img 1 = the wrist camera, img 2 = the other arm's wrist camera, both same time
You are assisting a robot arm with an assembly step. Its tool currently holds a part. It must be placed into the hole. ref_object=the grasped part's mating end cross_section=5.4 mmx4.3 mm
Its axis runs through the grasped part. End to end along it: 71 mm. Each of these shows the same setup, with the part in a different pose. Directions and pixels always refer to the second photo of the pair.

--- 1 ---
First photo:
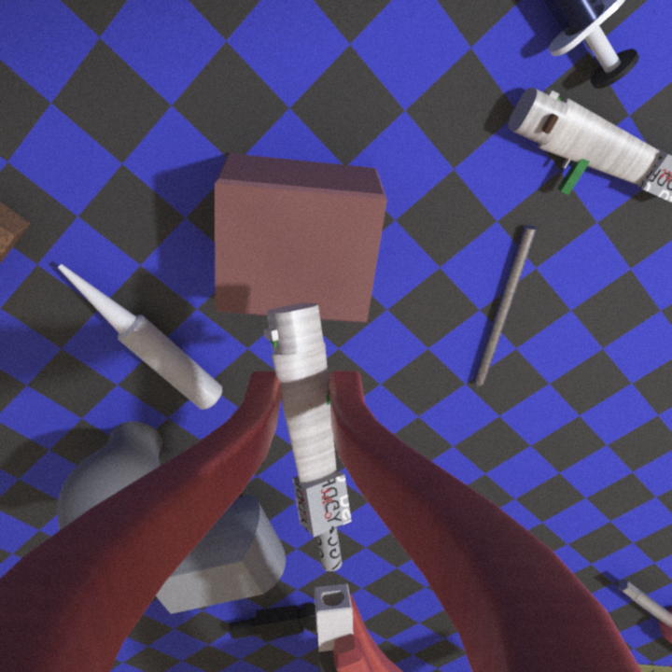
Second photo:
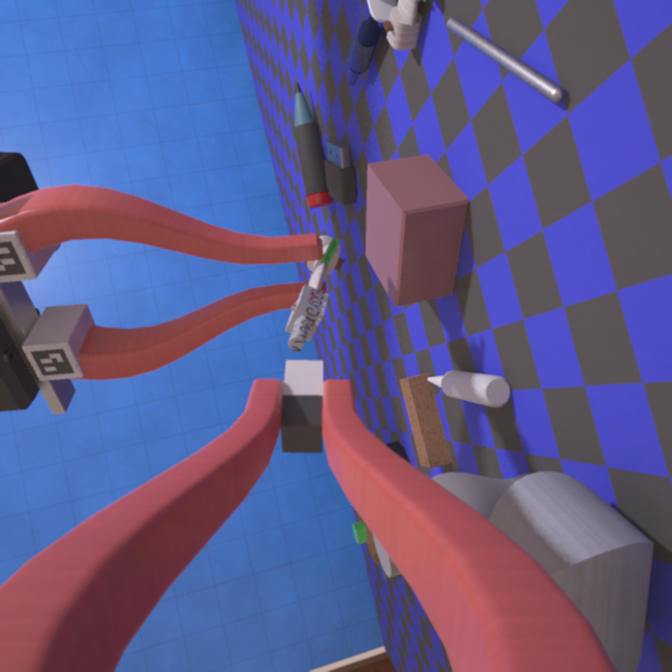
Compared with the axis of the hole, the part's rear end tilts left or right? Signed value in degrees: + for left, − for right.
-6.9

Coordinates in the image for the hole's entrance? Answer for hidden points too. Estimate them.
[304, 373]

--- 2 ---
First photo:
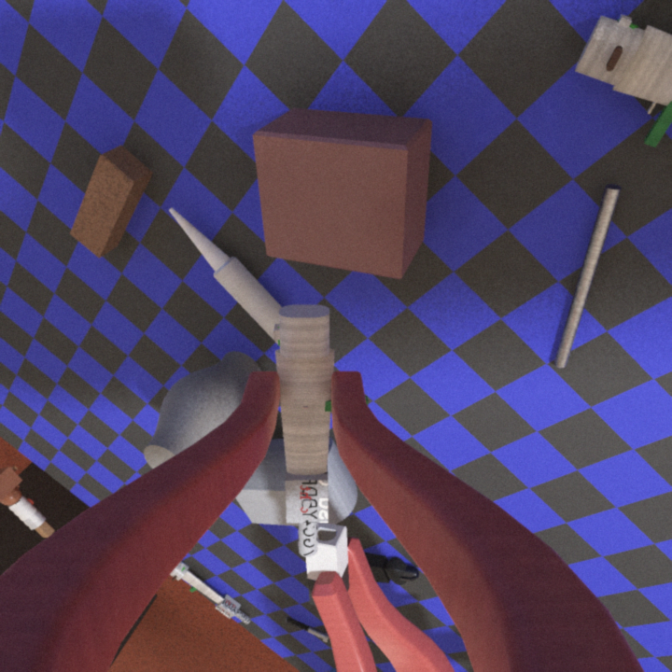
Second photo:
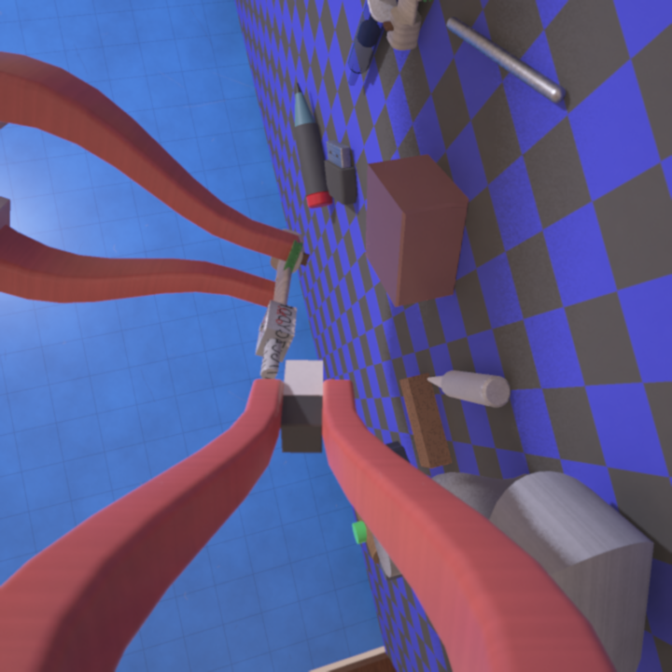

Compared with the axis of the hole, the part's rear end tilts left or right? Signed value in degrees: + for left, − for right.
-0.7

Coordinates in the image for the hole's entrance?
[304, 373]
